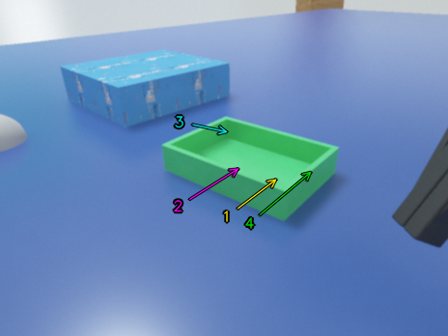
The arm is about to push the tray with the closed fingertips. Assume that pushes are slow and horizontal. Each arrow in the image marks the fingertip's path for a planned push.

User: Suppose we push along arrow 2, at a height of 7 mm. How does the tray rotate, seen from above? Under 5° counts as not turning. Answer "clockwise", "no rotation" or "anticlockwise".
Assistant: no rotation
